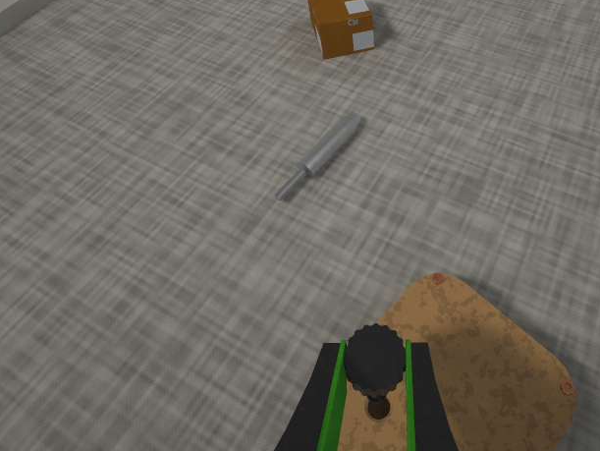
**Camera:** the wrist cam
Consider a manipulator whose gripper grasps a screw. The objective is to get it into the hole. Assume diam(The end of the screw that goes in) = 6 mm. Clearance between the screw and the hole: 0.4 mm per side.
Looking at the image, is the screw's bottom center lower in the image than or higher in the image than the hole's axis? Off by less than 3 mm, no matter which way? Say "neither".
neither
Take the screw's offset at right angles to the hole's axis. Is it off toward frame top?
No
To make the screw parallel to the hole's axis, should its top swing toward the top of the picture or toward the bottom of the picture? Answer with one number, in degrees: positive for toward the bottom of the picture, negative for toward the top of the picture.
-1
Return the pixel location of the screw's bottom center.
x=376, y=391
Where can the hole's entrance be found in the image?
x=378, y=405
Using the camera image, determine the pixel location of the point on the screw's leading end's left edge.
x=365, y=391
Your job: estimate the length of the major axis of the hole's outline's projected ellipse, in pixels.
26
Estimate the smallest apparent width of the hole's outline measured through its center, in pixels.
23
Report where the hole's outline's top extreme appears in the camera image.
x=379, y=392
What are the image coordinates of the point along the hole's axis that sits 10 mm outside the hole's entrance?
x=377, y=395
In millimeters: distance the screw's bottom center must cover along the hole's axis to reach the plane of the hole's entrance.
Can't tell exactly from nearly end-on: probably 11 to 29 mm. A look from the side would settle it.
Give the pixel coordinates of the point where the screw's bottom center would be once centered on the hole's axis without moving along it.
x=376, y=386
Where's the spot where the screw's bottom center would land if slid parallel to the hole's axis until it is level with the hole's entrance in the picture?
x=378, y=409
